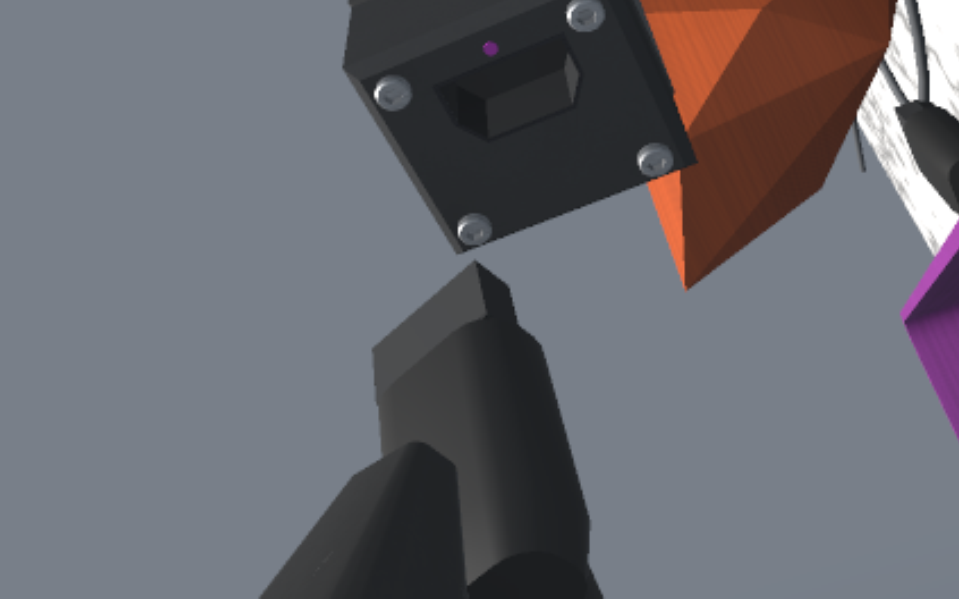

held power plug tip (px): (451, 323)
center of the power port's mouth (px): (514, 92)
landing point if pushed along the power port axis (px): (449, 212)

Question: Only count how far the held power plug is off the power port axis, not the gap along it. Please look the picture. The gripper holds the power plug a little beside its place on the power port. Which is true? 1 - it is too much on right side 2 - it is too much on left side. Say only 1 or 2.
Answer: 2

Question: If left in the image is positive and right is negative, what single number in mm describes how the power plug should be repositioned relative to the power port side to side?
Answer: -11 mm

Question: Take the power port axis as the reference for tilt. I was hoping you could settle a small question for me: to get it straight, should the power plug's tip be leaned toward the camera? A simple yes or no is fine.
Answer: Yes

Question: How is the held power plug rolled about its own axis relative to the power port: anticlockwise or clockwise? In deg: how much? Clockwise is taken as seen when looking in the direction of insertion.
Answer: anticlockwise, 18 deg

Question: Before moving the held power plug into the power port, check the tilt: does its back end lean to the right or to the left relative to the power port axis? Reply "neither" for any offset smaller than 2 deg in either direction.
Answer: right

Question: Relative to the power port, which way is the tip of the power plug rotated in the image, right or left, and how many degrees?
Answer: Left, 6 degrees

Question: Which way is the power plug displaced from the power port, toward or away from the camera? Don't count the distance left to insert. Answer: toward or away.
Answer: away

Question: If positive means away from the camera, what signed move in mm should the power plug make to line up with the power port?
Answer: -21 mm
